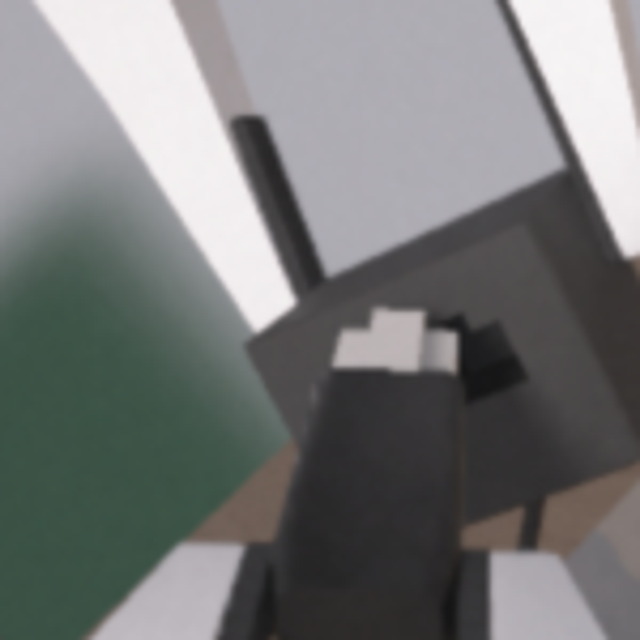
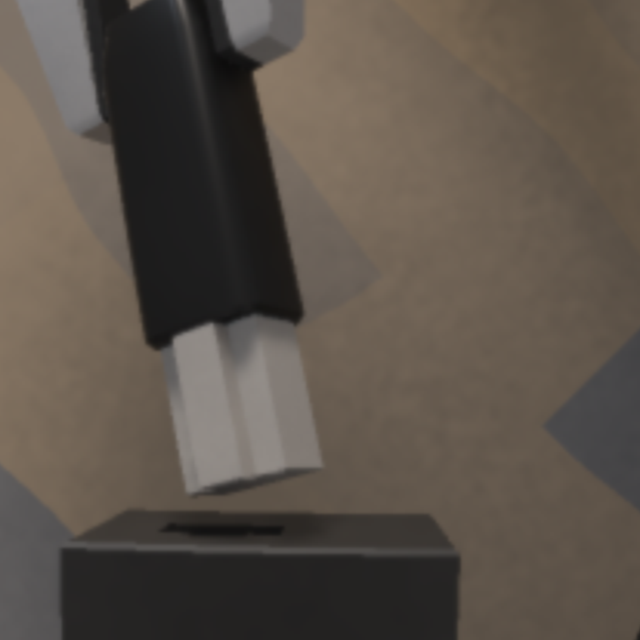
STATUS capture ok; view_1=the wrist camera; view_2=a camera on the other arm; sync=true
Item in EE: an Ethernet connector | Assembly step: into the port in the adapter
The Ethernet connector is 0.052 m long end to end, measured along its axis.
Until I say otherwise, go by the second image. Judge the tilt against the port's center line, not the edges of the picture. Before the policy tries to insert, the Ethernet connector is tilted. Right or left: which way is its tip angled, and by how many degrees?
Right, 11 degrees
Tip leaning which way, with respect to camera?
Toward the camera.
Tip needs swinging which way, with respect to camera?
Away from the camera.
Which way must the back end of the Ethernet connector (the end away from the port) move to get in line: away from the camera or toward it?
Toward it
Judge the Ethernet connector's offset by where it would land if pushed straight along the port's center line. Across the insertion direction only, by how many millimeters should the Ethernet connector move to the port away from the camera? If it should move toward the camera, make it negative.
+5 mm
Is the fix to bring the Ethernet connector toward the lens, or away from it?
Away from the lens, 5 mm.
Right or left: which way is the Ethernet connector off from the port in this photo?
It's off to the right.
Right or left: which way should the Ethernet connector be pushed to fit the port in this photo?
It should be pushed to the left.
